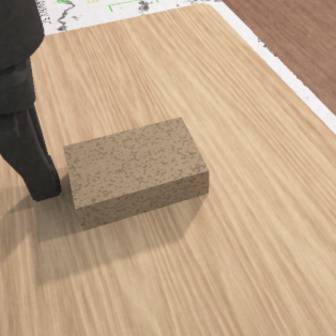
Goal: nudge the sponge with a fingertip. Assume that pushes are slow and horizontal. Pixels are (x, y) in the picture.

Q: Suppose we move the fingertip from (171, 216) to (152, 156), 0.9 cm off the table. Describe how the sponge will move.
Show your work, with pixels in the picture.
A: In the picture, it goes mostly up.
The center of mass is at (136, 169). Projected to the push's height, it's at (136, 174).
The push's line passes right of the center of mass.
Pushing up, right of the center of mass, turns it counterclockwise.
Answer: It slides, and turns counterclockwise by about 35° (seen from above).
